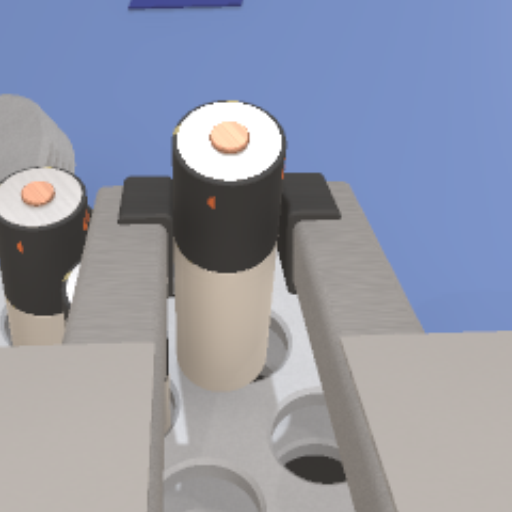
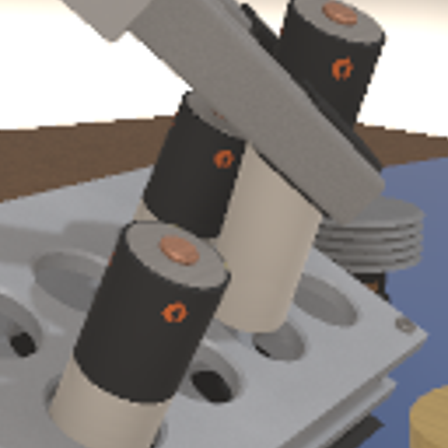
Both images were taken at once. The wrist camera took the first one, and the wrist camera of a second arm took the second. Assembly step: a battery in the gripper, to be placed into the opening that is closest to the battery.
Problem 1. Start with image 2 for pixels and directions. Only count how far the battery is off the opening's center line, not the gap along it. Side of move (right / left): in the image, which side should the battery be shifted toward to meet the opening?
Right
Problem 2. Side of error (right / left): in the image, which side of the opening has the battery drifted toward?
Left
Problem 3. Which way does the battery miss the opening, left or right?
left
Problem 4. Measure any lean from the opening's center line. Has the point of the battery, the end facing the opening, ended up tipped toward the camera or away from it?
Away from it
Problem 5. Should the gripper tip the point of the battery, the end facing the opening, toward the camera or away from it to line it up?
Toward the camera
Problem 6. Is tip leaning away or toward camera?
away
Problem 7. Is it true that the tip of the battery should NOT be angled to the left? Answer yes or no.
no
